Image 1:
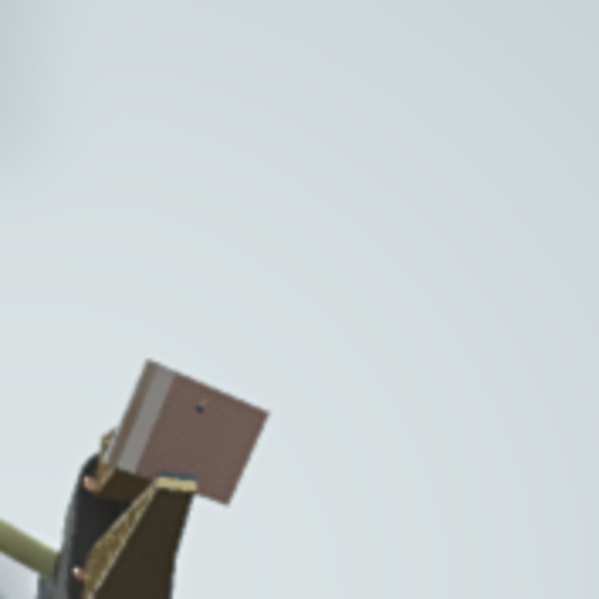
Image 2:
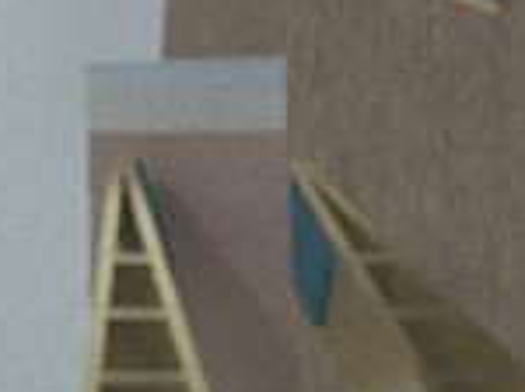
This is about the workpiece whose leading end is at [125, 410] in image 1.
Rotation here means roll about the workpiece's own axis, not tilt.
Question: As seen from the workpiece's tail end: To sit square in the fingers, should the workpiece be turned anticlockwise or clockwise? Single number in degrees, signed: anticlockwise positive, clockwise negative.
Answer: -27

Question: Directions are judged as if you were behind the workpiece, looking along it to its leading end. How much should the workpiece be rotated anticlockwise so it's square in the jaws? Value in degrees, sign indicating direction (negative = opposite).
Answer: -27

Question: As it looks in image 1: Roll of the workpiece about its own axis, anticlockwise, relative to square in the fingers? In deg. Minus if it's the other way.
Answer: -27
